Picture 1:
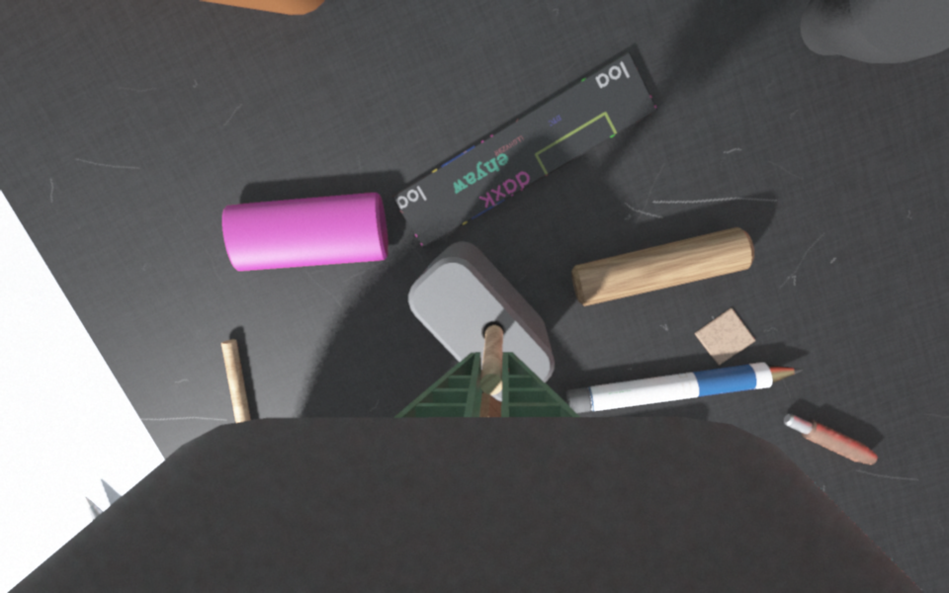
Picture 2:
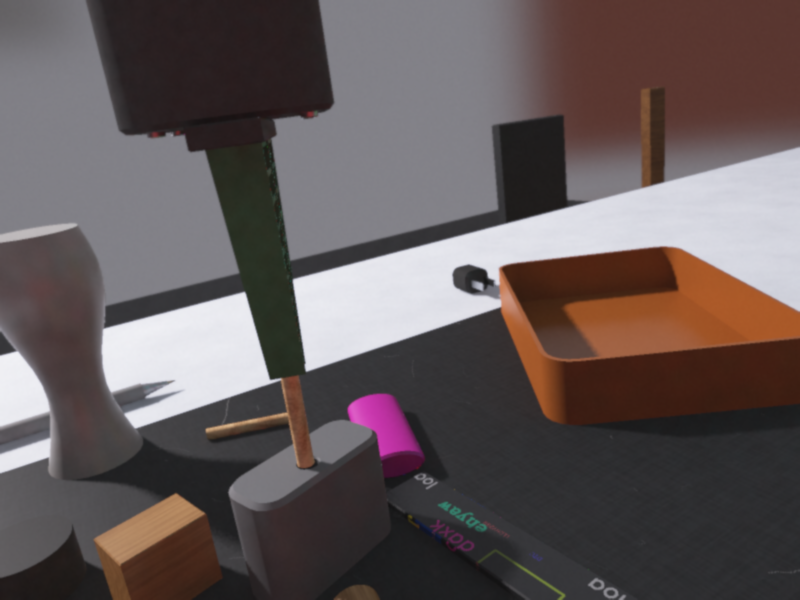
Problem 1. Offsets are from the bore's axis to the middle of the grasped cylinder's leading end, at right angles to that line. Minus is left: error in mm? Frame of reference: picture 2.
-0.8 mm
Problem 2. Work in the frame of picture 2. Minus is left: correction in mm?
0.8 mm
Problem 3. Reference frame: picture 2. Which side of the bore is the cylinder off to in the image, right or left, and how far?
Left, 0.8 mm
